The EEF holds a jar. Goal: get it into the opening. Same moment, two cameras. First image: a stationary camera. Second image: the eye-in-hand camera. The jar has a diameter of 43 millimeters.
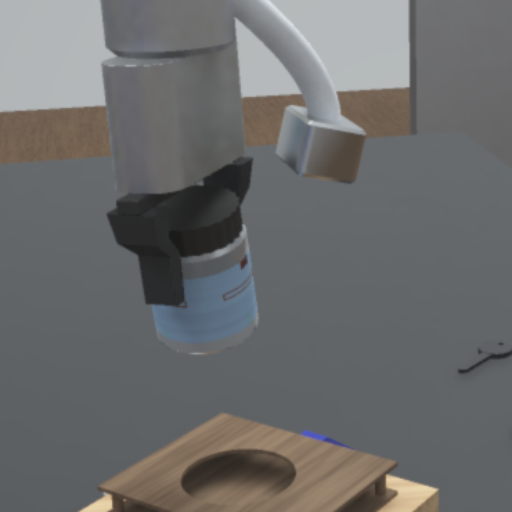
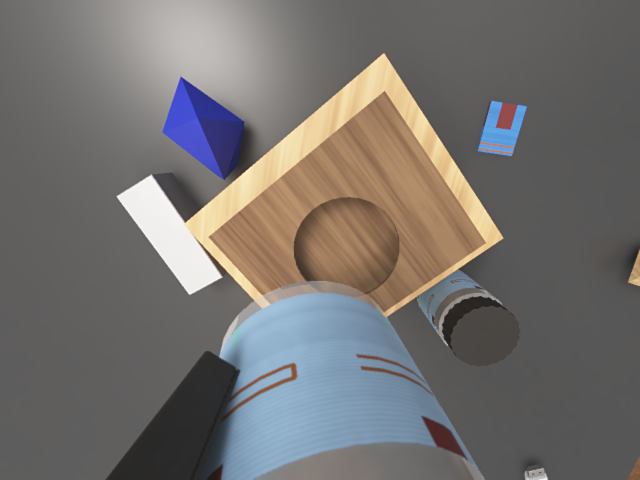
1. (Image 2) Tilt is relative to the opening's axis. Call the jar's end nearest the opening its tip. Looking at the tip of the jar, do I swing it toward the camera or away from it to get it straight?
Away

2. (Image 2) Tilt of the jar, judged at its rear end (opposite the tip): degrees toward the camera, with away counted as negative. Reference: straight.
-7°

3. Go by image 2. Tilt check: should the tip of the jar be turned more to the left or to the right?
right

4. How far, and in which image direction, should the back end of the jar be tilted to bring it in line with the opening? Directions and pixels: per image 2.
8° to the left

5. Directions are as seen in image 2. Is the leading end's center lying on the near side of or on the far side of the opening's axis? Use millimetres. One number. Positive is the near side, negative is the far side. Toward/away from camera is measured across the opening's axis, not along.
-5

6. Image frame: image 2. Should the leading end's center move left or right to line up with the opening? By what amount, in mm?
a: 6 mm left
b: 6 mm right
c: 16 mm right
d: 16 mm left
c

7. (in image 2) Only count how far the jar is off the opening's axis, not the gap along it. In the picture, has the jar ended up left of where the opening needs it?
Yes

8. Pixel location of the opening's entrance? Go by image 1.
x=238, y=475

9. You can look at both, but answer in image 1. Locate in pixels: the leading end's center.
x=208, y=328

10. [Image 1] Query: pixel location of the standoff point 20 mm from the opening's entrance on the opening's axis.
x=236, y=433

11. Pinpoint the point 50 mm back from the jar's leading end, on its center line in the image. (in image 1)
x=192, y=225

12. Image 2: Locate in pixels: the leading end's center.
x=308, y=349

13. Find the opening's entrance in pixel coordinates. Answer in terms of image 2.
x=346, y=250

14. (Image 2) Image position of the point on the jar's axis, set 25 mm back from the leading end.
x=326, y=453

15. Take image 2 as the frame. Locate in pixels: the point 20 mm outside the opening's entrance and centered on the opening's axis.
x=351, y=265

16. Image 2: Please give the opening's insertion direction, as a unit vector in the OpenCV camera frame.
[0.00, -0.26, 0.97]

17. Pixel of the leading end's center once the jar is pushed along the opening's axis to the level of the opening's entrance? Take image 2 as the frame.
x=313, y=262

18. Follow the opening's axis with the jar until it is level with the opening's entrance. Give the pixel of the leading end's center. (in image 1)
x=216, y=462

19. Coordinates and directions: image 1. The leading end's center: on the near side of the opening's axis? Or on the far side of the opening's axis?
far side

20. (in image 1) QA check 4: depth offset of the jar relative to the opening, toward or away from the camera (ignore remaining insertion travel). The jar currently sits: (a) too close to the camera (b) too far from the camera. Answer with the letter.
b
